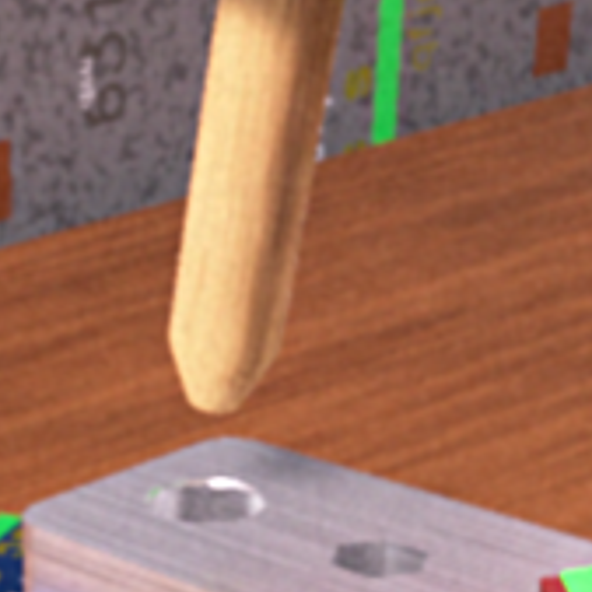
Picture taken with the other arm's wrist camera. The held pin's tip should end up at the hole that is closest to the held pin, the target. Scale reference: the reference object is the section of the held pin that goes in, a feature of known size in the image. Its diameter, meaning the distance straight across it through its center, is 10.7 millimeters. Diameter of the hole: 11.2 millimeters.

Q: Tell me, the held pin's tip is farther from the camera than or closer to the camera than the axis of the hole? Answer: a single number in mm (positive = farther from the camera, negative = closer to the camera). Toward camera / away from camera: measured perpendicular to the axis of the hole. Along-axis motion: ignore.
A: 0

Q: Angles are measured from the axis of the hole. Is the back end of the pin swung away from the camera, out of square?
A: No

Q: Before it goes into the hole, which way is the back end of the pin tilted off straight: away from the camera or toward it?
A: The back end is tilted 10° toward the camera.

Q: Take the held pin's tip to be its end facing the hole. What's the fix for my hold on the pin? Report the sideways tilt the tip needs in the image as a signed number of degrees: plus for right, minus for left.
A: 7°

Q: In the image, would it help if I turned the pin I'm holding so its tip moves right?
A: Yes
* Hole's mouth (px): (205, 500)
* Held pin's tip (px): (214, 399)
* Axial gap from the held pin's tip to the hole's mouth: 10 mm
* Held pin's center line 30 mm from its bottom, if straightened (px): (223, 87)
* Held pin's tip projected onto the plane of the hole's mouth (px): (212, 498)
